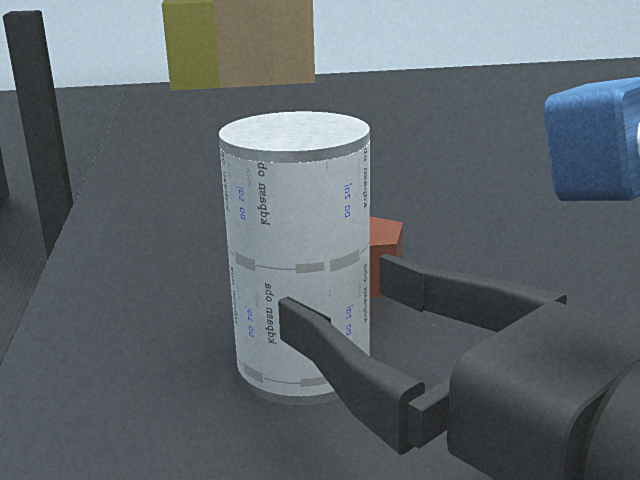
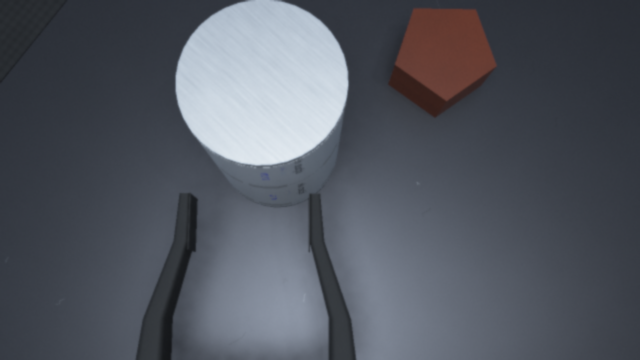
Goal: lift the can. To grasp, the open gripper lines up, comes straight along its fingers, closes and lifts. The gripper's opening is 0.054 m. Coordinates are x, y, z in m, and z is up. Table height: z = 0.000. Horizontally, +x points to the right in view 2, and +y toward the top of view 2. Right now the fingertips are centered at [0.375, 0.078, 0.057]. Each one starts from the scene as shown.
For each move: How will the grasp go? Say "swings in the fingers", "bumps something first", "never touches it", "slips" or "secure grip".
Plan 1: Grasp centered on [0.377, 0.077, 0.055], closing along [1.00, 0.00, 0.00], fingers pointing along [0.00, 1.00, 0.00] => never touches it
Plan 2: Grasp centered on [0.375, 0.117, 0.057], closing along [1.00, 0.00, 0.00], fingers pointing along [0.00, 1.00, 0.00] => bumps something first
